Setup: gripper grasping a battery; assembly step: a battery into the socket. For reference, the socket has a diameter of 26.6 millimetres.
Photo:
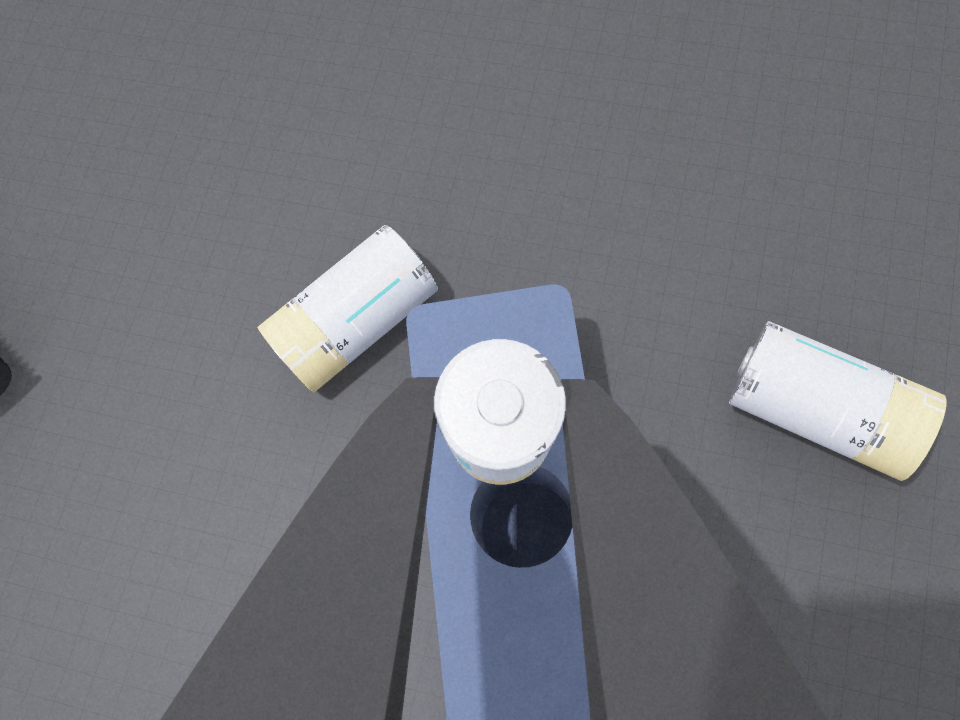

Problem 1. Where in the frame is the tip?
[500, 433]
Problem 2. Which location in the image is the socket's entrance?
[521, 514]
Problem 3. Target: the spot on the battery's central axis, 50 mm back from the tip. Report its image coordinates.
[499, 403]
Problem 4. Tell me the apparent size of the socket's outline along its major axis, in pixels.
104 px
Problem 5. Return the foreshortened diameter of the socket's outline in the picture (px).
103 px
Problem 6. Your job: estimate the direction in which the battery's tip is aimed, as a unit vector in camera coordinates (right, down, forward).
[0.02, 0.20, 0.98]
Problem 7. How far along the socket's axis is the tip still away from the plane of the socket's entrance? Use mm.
Unclear when looking along the axis: roughly 0 to 22 mm. A look from the side would help.
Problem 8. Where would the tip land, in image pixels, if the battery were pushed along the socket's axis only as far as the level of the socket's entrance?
[503, 440]
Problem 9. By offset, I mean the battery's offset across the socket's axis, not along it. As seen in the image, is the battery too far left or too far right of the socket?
Too far left
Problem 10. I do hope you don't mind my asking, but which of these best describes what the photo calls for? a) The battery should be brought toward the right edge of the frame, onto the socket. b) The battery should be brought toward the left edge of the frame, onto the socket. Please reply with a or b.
a
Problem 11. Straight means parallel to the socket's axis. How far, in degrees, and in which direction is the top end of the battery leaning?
5° to the right
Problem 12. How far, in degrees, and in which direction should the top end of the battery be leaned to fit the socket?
5° to the left
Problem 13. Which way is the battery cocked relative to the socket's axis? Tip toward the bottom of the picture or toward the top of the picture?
up
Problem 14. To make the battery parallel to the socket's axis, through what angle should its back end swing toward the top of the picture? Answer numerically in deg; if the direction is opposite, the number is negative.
6
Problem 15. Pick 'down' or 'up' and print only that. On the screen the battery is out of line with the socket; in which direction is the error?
up
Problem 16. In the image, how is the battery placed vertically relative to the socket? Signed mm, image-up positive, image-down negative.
+19.4 mm
